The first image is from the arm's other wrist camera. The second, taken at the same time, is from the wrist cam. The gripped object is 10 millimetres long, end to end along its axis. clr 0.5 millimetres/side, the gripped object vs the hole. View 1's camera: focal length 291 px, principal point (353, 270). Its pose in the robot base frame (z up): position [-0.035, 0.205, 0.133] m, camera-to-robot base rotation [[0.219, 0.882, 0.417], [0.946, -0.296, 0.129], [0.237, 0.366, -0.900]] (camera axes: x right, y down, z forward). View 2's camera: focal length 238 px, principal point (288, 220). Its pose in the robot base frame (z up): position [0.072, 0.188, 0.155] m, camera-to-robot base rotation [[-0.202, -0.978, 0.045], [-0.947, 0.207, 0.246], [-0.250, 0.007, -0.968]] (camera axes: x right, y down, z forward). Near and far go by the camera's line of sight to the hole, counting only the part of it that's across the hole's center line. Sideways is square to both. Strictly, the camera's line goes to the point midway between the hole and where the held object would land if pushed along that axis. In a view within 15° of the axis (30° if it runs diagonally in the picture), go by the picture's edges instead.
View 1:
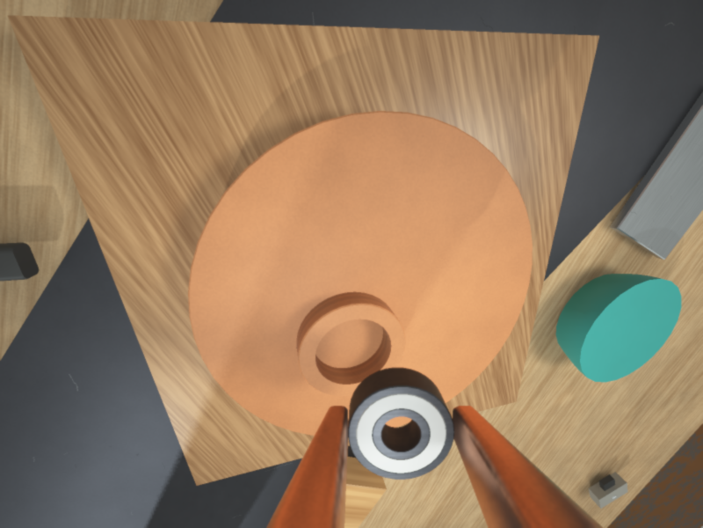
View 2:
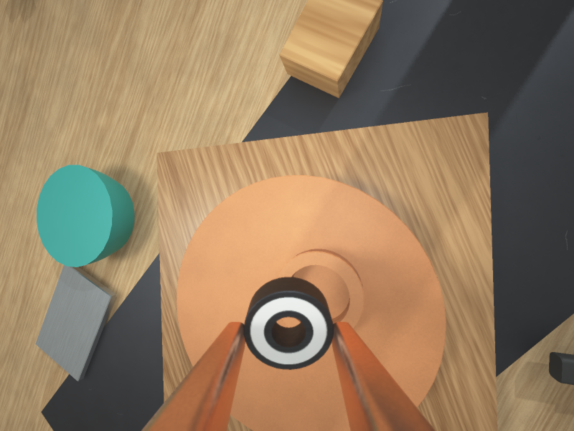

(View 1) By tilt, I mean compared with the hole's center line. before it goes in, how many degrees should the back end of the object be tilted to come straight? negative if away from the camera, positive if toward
-16°

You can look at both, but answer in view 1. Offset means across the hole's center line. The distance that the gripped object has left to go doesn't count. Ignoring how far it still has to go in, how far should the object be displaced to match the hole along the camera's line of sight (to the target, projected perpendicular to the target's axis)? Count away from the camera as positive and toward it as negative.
-4 mm

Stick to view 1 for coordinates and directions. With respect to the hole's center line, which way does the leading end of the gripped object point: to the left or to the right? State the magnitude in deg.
10 degrees right

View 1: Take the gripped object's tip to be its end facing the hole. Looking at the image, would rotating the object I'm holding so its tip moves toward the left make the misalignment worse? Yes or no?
No

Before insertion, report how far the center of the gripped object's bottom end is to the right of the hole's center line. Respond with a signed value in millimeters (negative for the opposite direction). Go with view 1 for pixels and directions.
5
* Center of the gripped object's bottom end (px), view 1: (396, 411)
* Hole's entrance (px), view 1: (354, 353)
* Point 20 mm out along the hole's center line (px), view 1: (369, 391)
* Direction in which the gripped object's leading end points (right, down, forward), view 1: [0.02, -0.18, 0.98]
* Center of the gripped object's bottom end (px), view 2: (288, 314)
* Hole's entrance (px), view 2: (316, 297)
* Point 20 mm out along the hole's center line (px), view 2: (309, 313)
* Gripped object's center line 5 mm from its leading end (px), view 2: (288, 322)
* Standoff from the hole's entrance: 27 mm
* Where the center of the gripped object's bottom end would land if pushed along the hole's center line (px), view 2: (303, 291)
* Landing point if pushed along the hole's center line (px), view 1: (370, 354)

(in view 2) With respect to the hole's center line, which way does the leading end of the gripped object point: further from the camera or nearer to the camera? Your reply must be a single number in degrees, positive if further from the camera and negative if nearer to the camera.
-5

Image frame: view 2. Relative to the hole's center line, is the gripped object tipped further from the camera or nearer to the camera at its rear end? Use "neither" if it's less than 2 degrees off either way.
Further
